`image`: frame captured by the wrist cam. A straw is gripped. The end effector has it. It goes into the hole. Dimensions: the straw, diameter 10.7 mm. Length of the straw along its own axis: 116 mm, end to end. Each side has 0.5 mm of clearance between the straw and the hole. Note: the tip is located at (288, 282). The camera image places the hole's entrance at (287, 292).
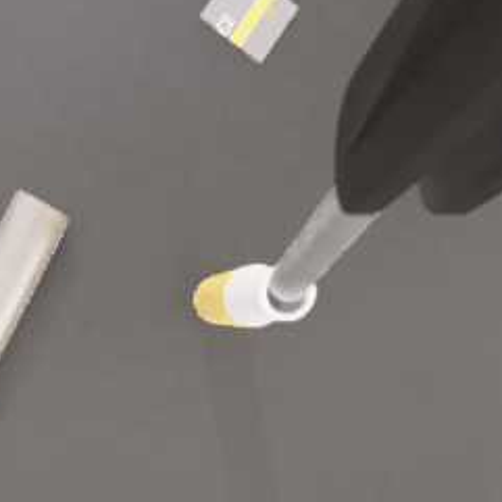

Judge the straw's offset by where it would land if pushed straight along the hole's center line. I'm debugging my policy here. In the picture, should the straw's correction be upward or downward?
Downward

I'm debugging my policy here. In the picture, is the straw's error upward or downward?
Upward

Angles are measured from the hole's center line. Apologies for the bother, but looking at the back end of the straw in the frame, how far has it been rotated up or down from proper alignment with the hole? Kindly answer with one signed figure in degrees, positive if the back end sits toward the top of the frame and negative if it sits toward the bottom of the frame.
+15°

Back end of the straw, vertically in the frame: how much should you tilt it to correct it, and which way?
15°, down
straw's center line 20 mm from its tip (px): (308, 257)
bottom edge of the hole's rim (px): (286, 314)
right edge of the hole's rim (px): (308, 292)

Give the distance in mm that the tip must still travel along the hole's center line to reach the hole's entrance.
Unclear when looking along the axis: about 0 to 7 mm. A side view would help.
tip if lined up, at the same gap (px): (289, 292)
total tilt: 15 deg
